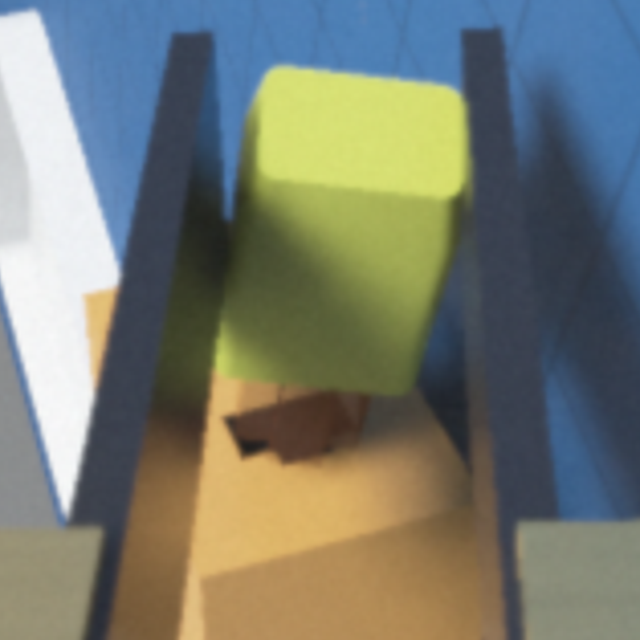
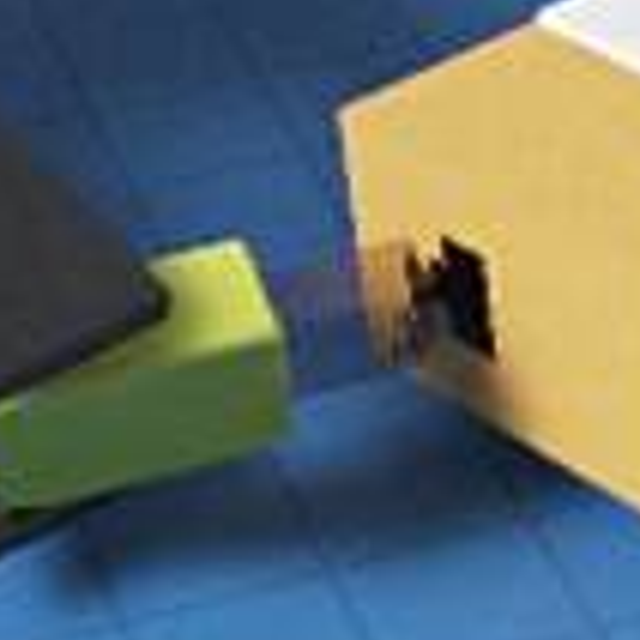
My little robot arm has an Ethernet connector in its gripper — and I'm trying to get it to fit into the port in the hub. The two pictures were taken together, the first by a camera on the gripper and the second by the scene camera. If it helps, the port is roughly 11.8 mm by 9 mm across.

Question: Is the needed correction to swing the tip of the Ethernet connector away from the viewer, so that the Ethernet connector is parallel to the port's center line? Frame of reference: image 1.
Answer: no

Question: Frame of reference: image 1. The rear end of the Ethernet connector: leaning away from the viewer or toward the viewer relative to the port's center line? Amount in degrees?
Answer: toward, 20 deg

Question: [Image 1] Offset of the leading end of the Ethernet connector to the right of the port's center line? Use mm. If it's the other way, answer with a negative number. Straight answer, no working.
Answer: +1

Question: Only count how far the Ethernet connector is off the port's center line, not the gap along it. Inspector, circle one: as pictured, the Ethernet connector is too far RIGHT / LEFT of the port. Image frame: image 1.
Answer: Right

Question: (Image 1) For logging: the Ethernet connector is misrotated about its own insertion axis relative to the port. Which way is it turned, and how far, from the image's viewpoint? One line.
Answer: clockwise 21 degrees

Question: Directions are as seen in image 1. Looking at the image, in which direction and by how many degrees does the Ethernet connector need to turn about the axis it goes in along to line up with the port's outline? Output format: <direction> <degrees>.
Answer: counterclockwise 21

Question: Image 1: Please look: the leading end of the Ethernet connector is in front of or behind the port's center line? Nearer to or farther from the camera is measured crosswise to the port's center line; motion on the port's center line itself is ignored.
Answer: in front

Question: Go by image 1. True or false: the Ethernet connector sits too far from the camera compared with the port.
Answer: False
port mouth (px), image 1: (289, 423)
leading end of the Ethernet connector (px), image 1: (296, 414)
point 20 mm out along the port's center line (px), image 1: (283, 254)
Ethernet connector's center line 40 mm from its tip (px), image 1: (355, 159)
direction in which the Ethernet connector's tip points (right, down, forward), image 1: [-0.15, 0.60, 0.79]
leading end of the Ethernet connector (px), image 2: (422, 300)
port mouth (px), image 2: (468, 297)
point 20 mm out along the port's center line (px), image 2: (299, 383)
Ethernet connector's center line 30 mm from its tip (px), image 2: (109, 382)
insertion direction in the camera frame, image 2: [0.68, -0.44, 0.59]
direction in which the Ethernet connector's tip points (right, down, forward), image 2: [0.90, -0.28, 0.33]
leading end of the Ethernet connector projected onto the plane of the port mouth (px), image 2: (449, 286)
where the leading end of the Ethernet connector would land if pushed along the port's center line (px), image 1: (297, 441)

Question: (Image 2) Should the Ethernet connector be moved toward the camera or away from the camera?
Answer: toward the camera

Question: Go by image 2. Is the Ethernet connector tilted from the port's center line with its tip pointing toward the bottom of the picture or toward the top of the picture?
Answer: down

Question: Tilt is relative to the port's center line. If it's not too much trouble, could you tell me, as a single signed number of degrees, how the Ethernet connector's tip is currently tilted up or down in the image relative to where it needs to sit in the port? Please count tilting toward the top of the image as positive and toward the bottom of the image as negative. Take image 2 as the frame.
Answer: -12°

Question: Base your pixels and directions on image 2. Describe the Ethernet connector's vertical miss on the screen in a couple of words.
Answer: Too far up

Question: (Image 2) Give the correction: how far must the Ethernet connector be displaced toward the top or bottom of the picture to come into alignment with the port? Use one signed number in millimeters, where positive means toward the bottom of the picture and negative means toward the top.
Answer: +2 mm
